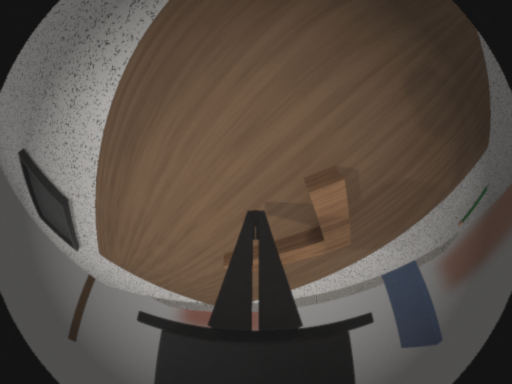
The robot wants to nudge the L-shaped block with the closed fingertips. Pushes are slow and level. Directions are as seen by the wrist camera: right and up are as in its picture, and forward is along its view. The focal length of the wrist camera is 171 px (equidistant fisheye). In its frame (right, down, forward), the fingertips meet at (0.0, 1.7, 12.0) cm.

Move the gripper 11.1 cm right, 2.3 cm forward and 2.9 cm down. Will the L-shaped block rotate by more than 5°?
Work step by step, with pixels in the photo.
The push goes from (255, 215) to (366, 237).
In the photo, it goes mostly right.
The center of mass is at (297, 240).
The push's line passes above the center of mass.
Pushing right, above the center of mass, turns it clockwise.
Answer: Yes.
